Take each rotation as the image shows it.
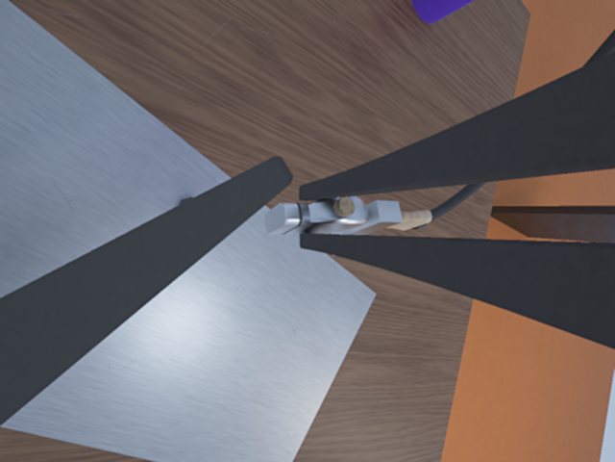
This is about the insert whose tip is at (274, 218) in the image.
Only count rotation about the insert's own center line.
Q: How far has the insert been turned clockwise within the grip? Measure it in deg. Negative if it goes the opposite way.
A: -15
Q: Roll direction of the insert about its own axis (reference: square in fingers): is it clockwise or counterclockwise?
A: counterclockwise
